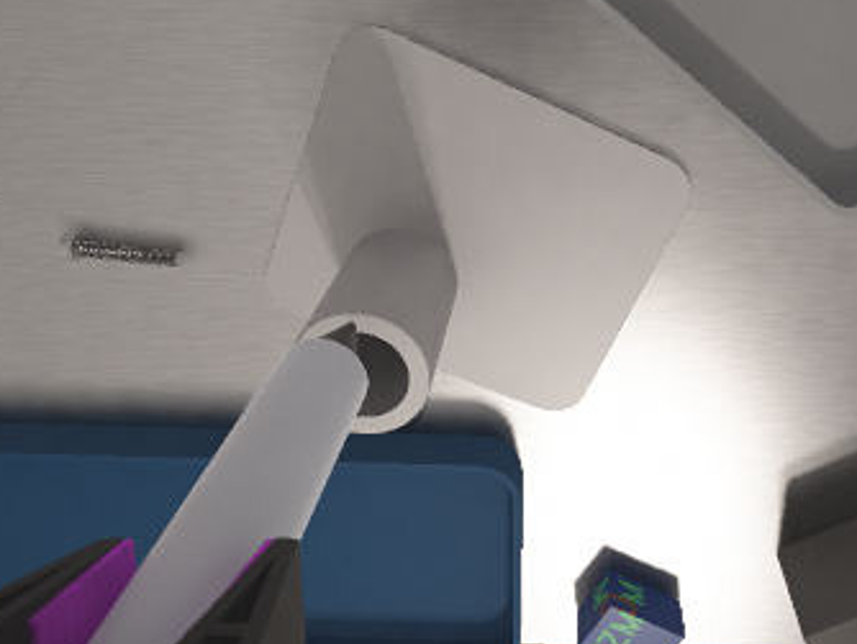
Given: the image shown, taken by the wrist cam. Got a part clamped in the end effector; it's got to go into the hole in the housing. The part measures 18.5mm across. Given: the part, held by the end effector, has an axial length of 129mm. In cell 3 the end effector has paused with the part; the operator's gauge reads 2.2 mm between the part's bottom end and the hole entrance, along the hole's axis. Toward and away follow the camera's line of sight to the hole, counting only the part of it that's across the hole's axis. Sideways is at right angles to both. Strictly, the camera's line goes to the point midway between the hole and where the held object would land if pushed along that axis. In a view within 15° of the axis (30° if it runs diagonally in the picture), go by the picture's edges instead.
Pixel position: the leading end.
[352, 325]

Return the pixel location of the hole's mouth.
[360, 376]

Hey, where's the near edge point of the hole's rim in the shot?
[378, 337]

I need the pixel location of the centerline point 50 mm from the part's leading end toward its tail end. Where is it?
[282, 451]

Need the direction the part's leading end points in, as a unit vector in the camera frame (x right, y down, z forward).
[0.03, -0.47, 0.88]

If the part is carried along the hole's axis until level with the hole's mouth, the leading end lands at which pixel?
[354, 321]

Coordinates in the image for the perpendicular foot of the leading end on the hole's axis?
[358, 380]

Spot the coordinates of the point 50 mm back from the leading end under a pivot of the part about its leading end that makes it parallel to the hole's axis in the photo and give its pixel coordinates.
[288, 451]

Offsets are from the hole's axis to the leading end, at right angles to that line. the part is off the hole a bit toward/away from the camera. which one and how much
toward, 13.2 mm

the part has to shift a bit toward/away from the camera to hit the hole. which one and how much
away, 13.2 mm

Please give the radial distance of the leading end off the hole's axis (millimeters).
14.7 mm
